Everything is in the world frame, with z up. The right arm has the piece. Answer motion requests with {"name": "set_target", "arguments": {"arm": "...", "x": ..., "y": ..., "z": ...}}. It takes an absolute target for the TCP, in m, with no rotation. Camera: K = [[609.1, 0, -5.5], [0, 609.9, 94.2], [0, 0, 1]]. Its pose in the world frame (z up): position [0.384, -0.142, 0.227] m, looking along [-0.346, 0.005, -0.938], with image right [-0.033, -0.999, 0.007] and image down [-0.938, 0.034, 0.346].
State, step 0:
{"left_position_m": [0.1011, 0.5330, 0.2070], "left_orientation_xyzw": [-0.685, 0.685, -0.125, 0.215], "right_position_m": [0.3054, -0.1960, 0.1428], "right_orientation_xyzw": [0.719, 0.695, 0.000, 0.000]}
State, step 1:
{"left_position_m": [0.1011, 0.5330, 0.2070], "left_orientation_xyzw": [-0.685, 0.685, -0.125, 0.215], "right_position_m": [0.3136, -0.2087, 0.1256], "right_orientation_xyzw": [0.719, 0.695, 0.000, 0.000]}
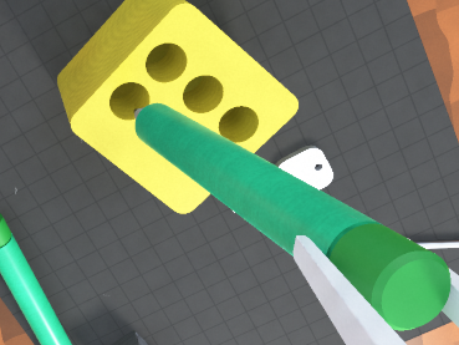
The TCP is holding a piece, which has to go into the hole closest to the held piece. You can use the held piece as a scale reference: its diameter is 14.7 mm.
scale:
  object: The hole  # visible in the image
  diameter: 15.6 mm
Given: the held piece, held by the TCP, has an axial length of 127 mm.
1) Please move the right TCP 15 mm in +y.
{"name": "set_target", "arguments": {"arm": "right", "x": 0.3136, "y": -0.1937, "z": 0.1256}}
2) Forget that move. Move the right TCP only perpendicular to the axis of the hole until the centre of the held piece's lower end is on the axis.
{"name": "set_target", "arguments": {"arm": "right", "x": 0.3136, "y": -0.2087, "z": 0.1256}}
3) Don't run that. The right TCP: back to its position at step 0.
{"name": "set_target", "arguments": {"arm": "right", "x": 0.3054, "y": -0.1960, "z": 0.1428}}
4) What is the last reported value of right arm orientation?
[0.719, 0.695, 0.000, 0.000]
